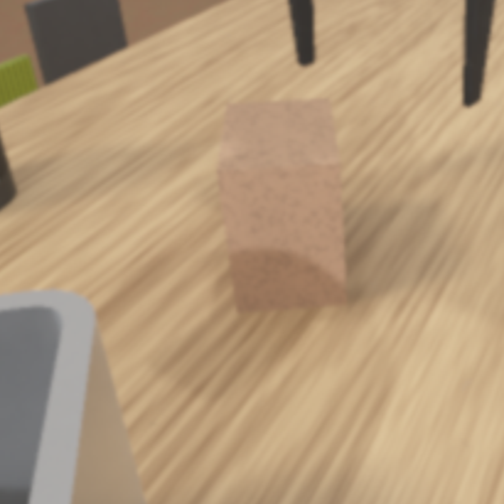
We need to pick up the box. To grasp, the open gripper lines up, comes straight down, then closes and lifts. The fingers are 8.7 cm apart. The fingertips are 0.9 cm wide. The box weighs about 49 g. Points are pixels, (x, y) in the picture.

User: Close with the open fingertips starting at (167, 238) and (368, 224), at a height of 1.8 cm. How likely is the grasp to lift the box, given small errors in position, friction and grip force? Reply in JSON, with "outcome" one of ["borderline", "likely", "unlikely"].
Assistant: {"outcome": "likely"}
